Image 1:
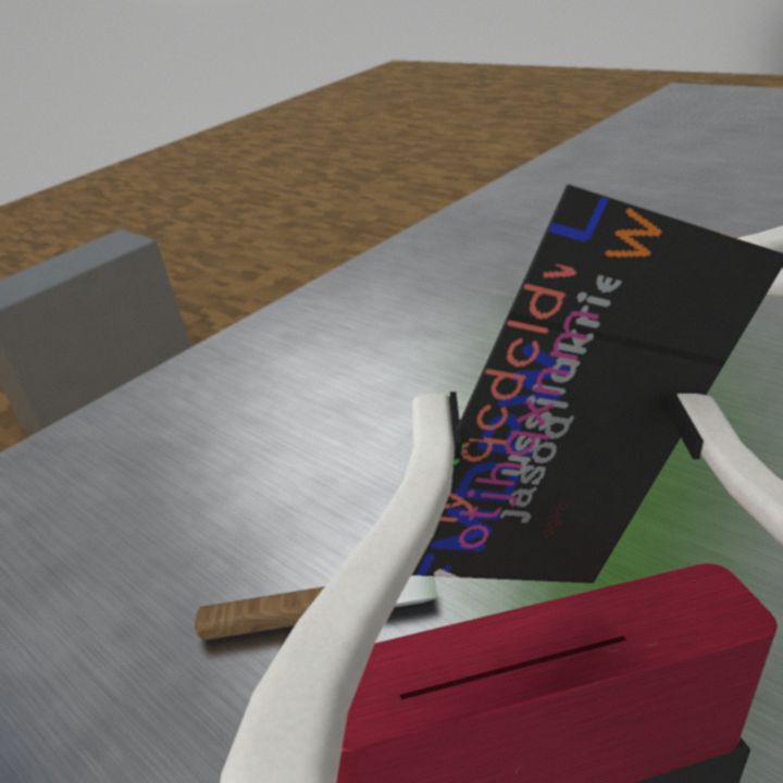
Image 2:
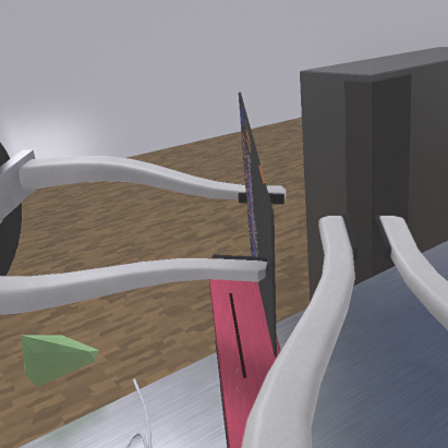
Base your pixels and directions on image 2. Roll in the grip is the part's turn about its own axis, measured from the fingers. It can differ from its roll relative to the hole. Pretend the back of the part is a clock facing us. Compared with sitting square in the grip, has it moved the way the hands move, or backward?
It has moved backward, 19.6°.
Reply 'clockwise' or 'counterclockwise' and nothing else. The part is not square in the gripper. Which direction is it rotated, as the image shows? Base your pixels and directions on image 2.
counterclockwise
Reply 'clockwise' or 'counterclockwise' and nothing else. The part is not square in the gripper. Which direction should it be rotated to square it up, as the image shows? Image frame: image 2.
clockwise
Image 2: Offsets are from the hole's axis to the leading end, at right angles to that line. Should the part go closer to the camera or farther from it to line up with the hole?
Closer
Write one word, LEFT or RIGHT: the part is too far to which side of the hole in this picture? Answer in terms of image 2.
RIGHT
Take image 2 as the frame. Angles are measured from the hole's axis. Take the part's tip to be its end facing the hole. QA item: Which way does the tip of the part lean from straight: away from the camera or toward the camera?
The tip leans 20.4° away from the camera.
